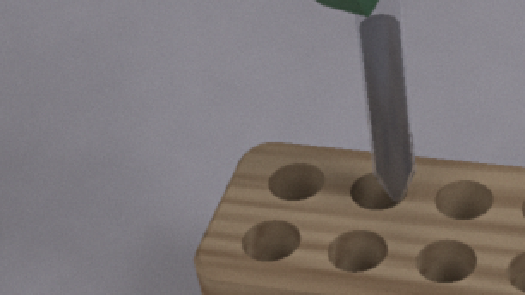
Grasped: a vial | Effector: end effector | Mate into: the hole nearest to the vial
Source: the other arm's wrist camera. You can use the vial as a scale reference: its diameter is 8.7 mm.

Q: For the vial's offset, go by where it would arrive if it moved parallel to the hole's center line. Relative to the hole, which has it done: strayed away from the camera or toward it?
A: toward
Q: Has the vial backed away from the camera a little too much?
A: No
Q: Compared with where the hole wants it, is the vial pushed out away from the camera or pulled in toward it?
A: Pulled in
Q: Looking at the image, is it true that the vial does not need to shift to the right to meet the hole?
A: Yes
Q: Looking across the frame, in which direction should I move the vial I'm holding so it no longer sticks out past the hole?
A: To the left.
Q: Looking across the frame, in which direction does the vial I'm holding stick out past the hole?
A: To the right.
